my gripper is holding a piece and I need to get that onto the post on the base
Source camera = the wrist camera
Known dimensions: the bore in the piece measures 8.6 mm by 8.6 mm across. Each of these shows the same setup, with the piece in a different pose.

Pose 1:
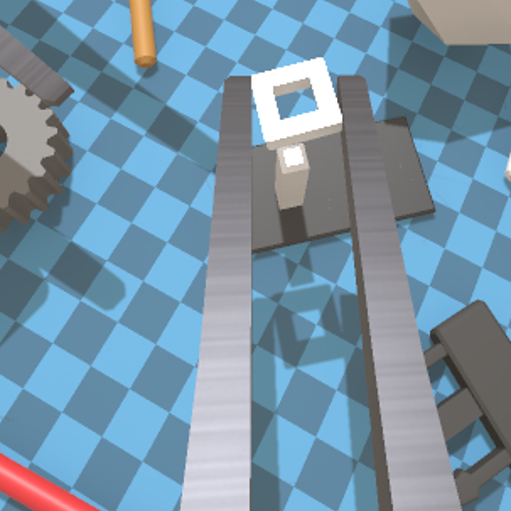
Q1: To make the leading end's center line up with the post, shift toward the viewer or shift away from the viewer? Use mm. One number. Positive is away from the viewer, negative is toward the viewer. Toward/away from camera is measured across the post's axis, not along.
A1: -2.0
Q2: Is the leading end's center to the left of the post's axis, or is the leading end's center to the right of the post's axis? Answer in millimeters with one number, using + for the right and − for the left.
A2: -0.3
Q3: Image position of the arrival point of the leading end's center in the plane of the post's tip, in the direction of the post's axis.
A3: (292, 149)

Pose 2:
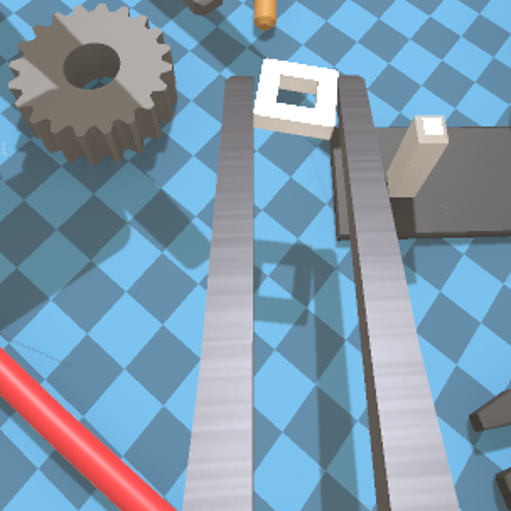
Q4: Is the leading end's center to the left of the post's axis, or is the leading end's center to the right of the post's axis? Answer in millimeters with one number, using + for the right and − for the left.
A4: -30.9
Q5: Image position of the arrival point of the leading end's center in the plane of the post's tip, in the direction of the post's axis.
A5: (293, 116)

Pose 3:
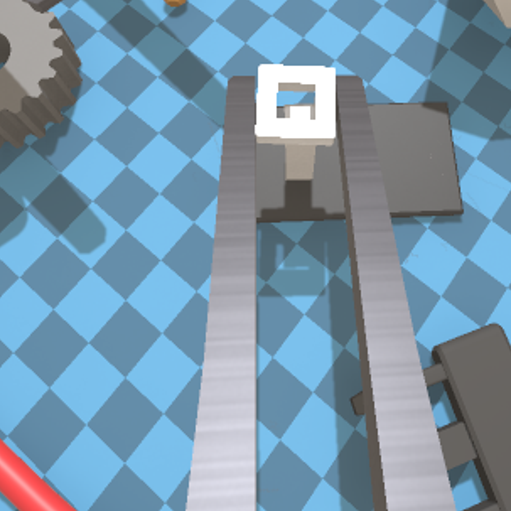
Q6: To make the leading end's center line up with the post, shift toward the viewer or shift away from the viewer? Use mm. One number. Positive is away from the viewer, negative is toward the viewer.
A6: -1.5
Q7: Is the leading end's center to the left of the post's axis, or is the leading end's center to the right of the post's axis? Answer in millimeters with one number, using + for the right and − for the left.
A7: -1.2
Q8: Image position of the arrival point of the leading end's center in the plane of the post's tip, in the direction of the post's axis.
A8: (295, 109)

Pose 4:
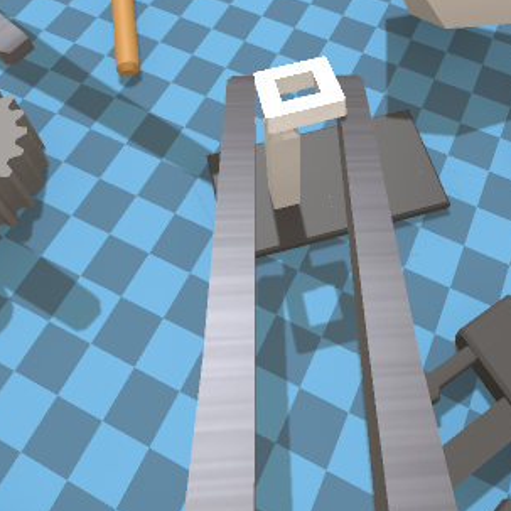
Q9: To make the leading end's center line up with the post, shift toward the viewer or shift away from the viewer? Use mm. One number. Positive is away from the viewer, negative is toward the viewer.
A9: 0.3
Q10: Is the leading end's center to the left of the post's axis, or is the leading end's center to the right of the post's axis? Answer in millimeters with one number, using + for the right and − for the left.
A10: 4.3
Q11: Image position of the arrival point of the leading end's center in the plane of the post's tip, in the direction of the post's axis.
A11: (299, 124)

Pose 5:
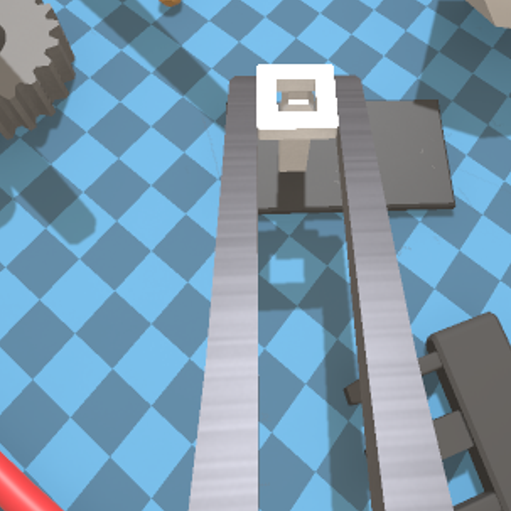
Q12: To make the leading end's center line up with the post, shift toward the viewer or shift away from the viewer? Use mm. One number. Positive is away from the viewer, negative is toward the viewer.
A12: 3.5
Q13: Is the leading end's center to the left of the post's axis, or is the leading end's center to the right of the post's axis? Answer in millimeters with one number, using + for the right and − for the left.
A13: -0.3
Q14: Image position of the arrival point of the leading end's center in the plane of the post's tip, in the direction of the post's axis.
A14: (295, 109)

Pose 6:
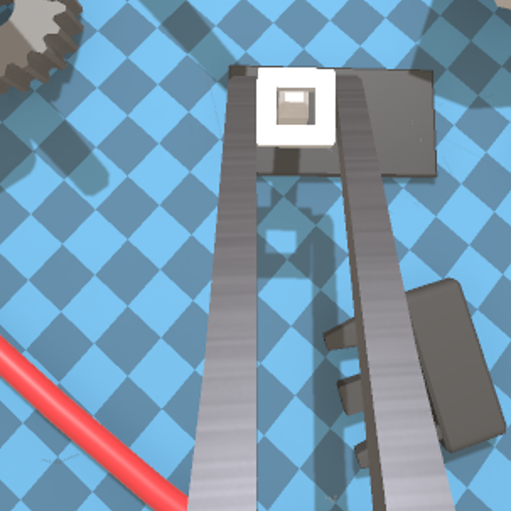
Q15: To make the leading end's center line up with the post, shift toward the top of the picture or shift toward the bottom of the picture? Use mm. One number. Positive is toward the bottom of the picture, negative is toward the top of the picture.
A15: -3.5
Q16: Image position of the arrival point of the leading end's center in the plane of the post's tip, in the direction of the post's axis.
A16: (294, 116)

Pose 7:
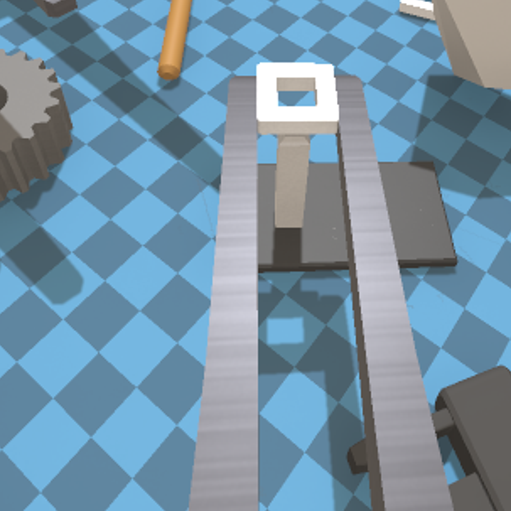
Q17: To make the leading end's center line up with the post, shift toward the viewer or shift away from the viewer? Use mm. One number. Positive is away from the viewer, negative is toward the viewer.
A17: -0.1
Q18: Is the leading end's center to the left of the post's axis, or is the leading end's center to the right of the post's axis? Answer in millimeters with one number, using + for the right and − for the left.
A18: 0.0
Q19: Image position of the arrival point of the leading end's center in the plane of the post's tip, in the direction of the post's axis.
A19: (294, 129)

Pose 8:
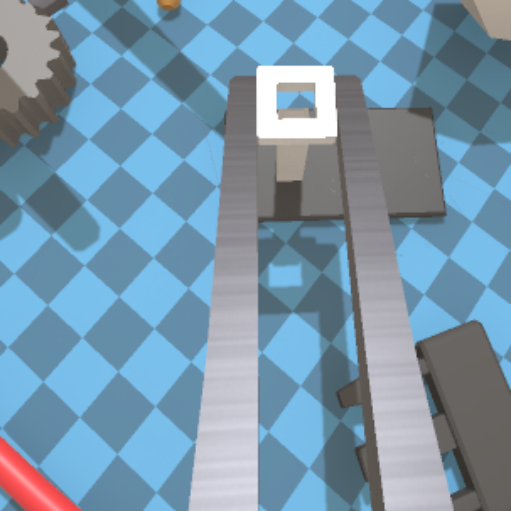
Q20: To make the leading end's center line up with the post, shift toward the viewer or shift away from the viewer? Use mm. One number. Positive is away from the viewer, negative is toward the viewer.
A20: 0.0
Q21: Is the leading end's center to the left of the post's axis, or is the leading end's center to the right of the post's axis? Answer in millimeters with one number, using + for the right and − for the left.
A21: 0.0
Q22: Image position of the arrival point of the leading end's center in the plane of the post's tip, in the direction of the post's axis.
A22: (294, 120)
